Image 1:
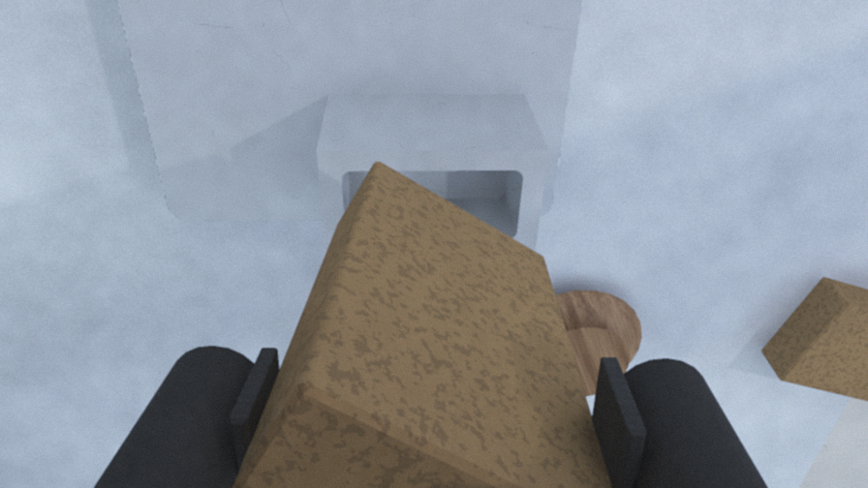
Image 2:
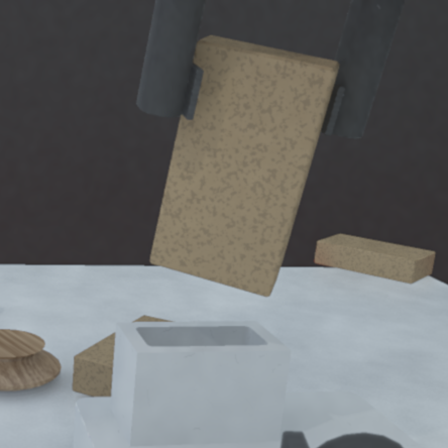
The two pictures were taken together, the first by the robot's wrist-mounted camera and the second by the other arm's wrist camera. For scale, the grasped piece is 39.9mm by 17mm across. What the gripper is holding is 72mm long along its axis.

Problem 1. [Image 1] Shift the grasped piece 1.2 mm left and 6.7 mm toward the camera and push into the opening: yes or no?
No. That move goes the wrong way. Swing the grasped piece's rear end 3° right and 10° away from the camera, pivoting on its tip. Roll it 30° counterclockwise, as seen from its rear end. Shift the grasped piece 1.2 mm left and 6.7 mm away from the camera. Then push it straight in.

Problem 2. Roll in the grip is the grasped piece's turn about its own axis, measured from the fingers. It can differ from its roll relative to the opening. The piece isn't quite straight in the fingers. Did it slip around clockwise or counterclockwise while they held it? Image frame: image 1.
It slipped around clockwise, 30 degrees.

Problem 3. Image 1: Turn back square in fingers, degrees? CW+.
-30°
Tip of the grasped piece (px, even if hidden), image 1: (441, 241)
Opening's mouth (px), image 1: (432, 206)
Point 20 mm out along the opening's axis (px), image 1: (436, 255)
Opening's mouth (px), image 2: (200, 335)
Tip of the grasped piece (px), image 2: (213, 272)
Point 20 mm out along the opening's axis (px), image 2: (206, 280)
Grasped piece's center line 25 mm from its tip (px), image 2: (231, 200)
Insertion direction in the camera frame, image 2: [-0.05, 0.96, 0.29]
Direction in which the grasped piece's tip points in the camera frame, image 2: [-0.15, 0.89, 0.43]
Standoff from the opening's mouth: 24.8 mm
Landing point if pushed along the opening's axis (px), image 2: (205, 342)
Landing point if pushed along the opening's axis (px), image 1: (435, 182)

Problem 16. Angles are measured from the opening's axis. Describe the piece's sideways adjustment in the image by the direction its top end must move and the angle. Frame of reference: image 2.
Left, 8°

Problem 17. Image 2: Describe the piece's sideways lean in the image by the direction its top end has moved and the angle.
Right, 8°
